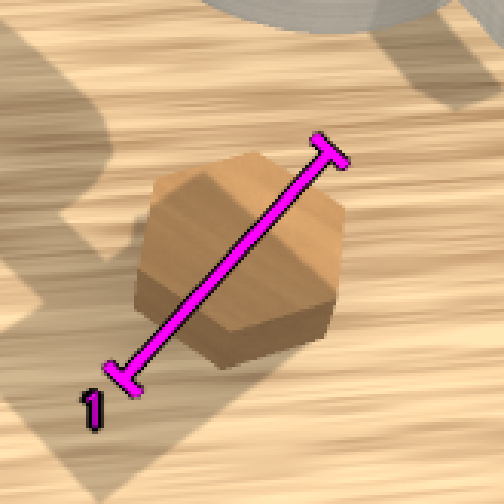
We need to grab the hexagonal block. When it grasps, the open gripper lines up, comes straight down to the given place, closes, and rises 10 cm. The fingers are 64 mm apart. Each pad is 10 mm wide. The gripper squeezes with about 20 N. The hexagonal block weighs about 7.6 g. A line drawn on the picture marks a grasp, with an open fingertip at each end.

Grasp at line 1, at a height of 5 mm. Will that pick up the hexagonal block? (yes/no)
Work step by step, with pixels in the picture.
Open fingertips: (122, 379) and (329, 151)
Way in: clear.
The fingers overlap it by 7 mm from their tips.
Width at the pads: 34 mm
Once gripped, the pads press on it head-on.
Weight: about 7.6 g
Center of mass: (239, 258), 1 mm horizontally from the middle of where it's gripped
The pads can hold that.
Answer: yes
